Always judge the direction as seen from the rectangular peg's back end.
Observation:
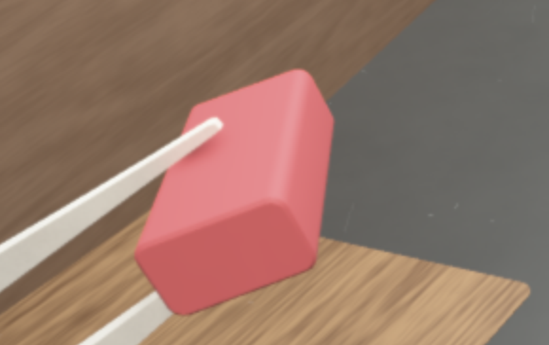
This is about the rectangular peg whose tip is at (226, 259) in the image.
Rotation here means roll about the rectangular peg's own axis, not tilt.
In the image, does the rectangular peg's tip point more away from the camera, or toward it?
Toward
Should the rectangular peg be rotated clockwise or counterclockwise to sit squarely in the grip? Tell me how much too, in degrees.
Clockwise, 15°
